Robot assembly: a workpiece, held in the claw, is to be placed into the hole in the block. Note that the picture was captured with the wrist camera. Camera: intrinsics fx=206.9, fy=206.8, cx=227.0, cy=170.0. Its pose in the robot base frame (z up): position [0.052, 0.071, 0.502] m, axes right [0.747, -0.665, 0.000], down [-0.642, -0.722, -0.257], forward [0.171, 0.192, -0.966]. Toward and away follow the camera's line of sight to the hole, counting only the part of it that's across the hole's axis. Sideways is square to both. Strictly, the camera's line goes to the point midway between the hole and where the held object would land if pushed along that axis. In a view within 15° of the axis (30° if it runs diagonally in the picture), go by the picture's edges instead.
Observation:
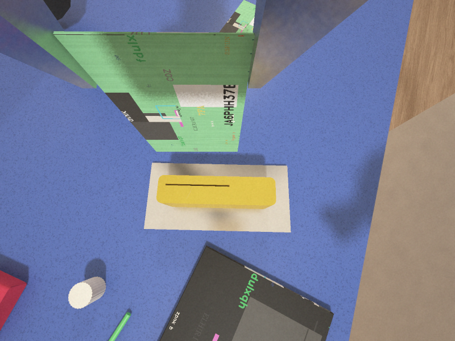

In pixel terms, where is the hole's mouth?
(197, 185)
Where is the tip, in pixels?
(197, 151)
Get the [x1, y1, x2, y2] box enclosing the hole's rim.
[166, 183, 228, 186]
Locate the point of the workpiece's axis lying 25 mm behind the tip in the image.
(190, 134)
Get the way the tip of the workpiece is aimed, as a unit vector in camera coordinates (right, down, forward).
[-0.01, 0.28, 0.96]
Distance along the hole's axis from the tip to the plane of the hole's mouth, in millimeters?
Can't tell exactly from nearly end-on: roughly 34 to 52 mm. A look from the side would help.
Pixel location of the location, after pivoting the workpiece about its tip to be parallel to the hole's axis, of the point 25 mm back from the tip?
(190, 135)
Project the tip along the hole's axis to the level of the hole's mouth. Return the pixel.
(204, 168)
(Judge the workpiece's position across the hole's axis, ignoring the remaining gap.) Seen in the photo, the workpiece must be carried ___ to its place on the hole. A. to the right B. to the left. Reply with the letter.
B
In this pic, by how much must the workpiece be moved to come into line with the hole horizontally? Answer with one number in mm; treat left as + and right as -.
+11.8 mm
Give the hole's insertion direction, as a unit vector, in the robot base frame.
[0.00, 0.00, -1.00]
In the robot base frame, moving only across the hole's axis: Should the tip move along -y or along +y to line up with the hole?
-y
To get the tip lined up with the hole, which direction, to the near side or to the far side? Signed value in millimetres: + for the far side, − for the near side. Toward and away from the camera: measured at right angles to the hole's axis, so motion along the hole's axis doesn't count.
-10.3
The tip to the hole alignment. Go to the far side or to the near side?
near side
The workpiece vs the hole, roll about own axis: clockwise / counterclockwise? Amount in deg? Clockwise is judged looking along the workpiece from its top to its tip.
1° counterclockwise
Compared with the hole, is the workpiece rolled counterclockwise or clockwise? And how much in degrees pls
1° counterclockwise
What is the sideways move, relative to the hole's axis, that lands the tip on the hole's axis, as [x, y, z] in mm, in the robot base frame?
[-13.7, -7.6, 0.0]
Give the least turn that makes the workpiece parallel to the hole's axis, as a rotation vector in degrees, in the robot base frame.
[1, -1, 0]
